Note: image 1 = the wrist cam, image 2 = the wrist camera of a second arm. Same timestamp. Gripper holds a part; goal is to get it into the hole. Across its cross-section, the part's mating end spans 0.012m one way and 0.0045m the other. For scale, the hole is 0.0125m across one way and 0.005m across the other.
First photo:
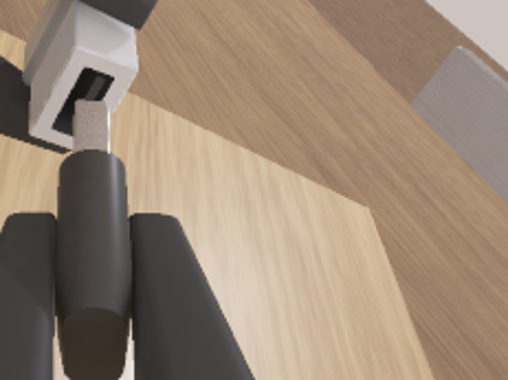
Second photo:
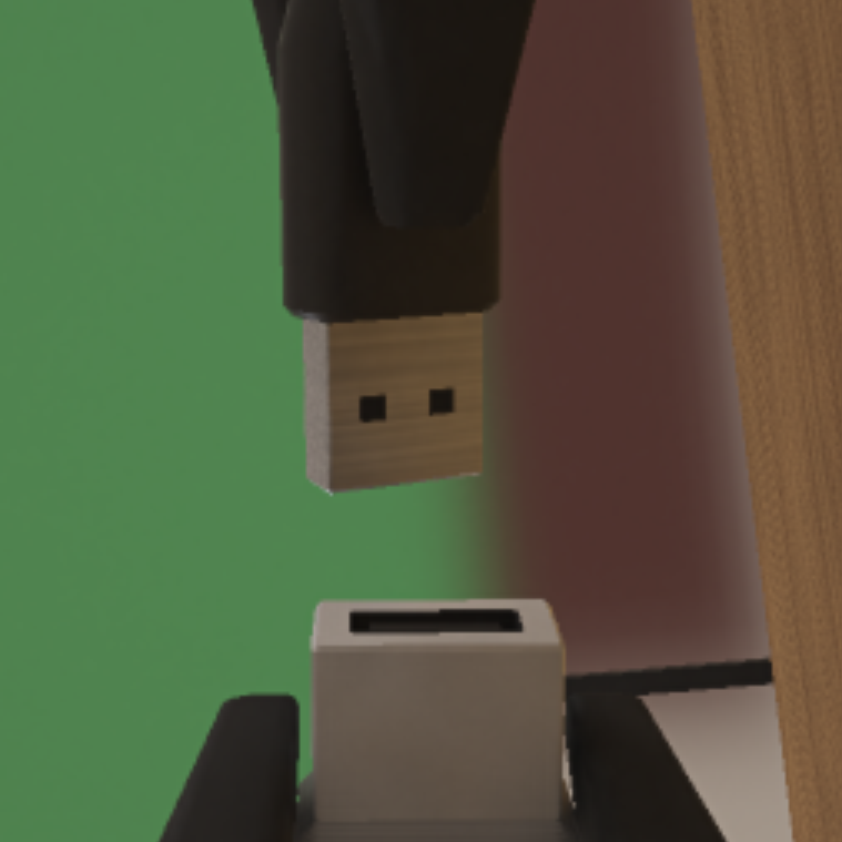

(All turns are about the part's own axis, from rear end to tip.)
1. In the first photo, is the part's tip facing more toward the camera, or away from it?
away
